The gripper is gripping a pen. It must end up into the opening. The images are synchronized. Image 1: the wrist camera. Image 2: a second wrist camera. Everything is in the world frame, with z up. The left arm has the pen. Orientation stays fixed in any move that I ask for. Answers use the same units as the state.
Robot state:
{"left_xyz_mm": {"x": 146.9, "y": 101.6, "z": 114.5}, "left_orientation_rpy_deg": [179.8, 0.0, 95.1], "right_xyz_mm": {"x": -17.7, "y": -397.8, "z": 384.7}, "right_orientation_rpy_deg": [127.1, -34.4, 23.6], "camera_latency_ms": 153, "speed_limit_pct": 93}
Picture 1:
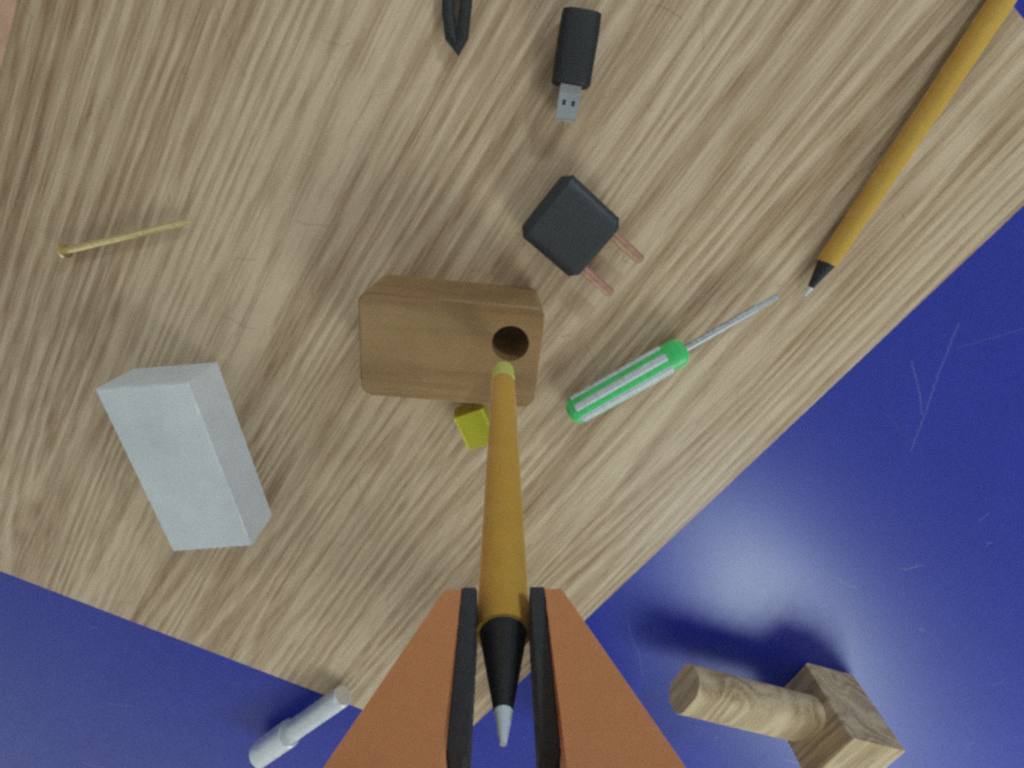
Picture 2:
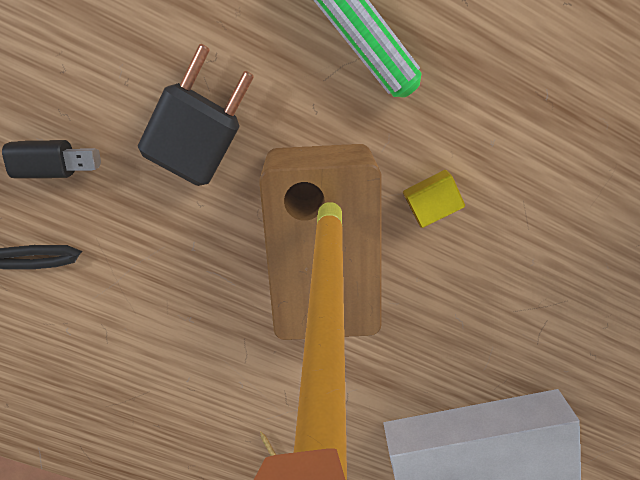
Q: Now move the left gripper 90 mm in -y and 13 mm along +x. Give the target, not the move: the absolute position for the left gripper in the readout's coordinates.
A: {"x": 159.9, "y": 11.6, "z": 114.5}
